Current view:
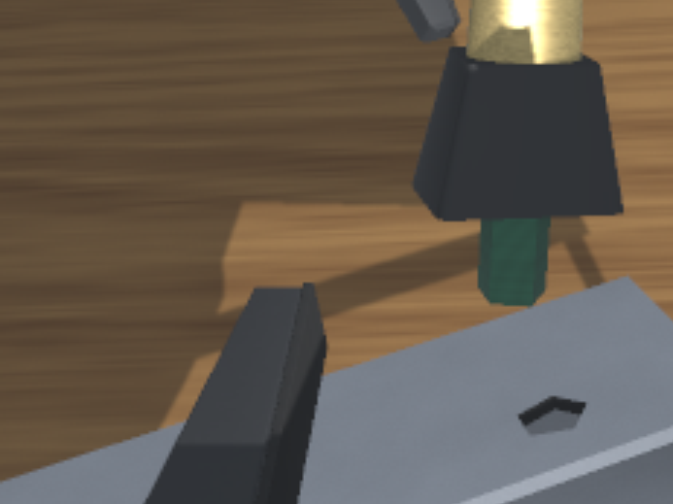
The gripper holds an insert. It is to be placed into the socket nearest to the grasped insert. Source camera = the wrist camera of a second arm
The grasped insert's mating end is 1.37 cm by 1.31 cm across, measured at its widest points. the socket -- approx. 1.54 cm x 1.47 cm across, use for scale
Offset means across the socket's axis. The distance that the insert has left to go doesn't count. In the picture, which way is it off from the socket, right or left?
left
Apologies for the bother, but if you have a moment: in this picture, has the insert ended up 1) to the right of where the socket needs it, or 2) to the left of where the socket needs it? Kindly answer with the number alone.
2
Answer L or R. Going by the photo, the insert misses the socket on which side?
L
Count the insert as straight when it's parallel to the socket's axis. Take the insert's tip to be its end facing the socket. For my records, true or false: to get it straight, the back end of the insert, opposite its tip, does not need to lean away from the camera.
True
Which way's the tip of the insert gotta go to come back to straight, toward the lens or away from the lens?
Away
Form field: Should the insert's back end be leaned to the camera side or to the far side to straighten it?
The back end should be leaned 3° to the camera side.
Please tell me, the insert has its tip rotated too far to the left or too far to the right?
Too far to the left.
